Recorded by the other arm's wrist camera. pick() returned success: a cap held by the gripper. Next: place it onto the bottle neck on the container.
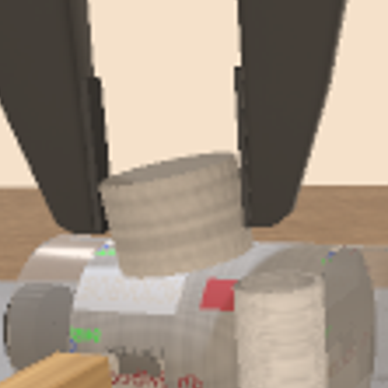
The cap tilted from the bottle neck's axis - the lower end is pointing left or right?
Right
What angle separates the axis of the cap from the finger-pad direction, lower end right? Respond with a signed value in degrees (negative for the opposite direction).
8
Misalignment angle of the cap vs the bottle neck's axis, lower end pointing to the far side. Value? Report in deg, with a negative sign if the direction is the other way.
-1
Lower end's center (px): [187, 258]
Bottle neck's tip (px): [277, 281]
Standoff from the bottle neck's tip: 3.3 mm
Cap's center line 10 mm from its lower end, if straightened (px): [180, 177]
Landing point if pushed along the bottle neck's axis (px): [189, 284]
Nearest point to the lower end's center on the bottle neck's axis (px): [276, 255]
